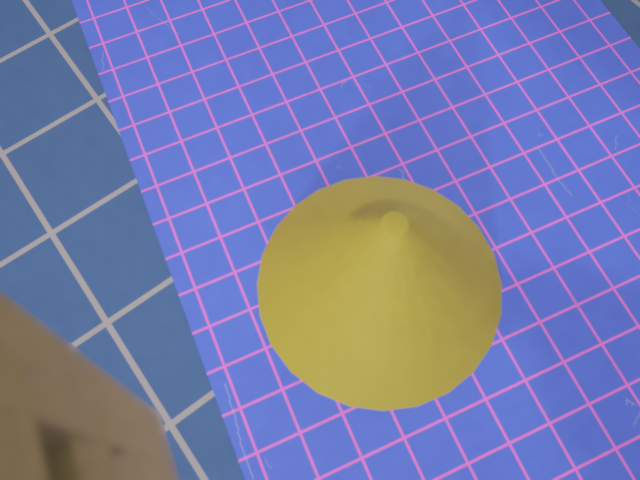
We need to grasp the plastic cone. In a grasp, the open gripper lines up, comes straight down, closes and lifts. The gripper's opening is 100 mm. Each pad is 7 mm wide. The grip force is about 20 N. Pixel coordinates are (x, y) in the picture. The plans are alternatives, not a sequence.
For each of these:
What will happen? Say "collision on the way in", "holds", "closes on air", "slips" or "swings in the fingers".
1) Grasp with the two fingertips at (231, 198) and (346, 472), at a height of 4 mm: slips
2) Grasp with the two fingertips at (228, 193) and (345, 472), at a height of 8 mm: slips
